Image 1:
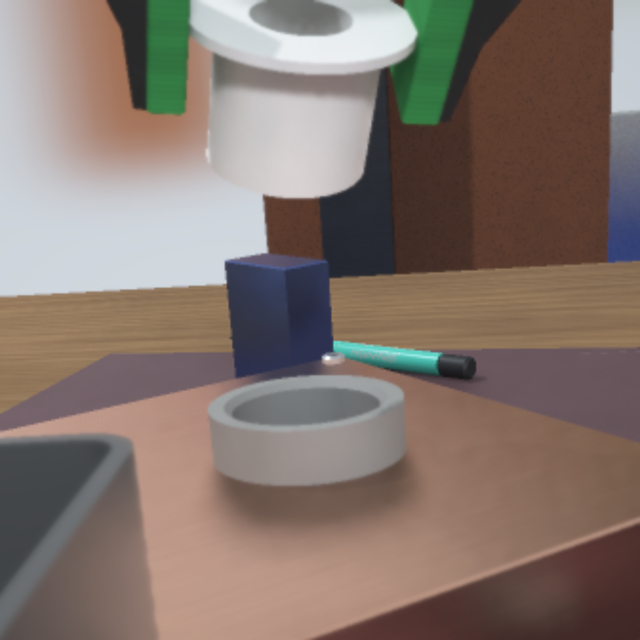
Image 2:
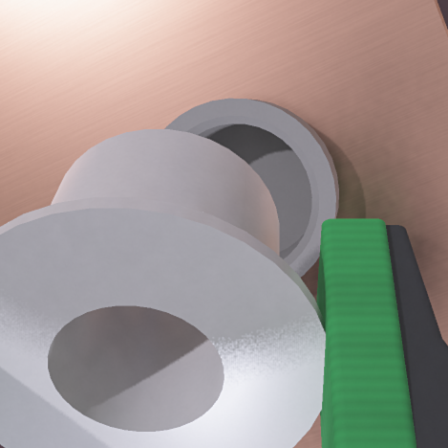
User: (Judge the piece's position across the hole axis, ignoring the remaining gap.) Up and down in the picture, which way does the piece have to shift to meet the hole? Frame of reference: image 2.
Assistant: Down
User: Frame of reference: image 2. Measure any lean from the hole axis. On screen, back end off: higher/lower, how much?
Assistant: Lower, 24.3°
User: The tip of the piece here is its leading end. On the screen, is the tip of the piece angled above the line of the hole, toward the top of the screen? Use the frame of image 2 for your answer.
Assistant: Yes
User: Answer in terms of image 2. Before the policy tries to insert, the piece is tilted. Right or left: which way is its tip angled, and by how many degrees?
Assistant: Left, 7.0 degrees
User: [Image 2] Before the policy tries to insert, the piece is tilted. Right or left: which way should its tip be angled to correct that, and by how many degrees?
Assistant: Right, 7.0 degrees
